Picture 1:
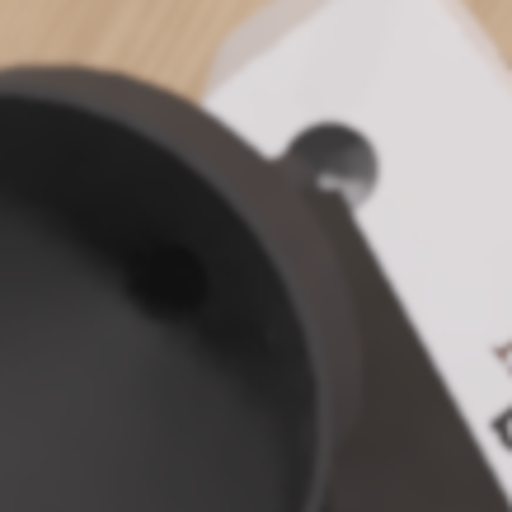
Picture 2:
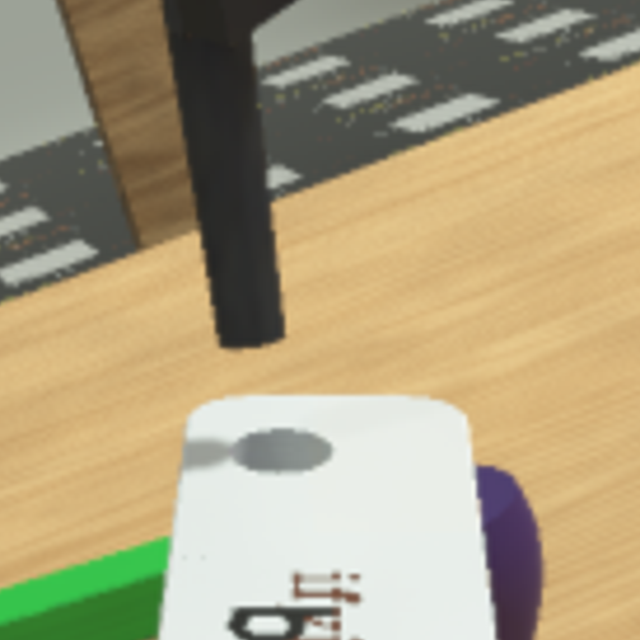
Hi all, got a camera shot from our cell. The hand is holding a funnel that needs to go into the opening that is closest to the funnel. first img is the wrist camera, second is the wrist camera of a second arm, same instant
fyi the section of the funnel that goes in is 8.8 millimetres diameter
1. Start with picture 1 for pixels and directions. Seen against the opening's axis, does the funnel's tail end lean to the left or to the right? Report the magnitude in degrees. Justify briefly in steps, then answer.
Tip at [287, 187]
50 mm back along its center line: [142, 300]
If it were straight, that would be at [274, 346]
The difference has a component of 133.3 px to the left
At about 12.66 px/mm, that's 133.3 / 12.66 = 10.5 mm
Its tail end leans asin(10.5 / 50) = 12° that way, so its tip points to the right
Answer: left, 12°
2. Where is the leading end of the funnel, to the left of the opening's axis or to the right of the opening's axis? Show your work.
Tip at [287, 187], opening at [329, 169]
Gap along the axis ≈ 10.6 mm
Pushed straight in, it lands at [288, 162]
Its miss has a component of 40.8 px to the left
Scale that way ≈ 9.49 px/mm
Offset = 40.8 / 9.49 = 4.3 mm
Answer: left
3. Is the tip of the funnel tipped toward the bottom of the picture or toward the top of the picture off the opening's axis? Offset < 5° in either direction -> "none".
none
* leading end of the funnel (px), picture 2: [252, 341]
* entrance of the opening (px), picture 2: [281, 451]
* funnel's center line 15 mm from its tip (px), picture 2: [231, 189]
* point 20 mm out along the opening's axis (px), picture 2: [278, 262]
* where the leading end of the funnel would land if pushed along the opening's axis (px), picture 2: [254, 437]
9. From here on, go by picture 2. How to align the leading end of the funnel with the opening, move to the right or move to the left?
right
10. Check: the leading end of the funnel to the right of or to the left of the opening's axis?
left
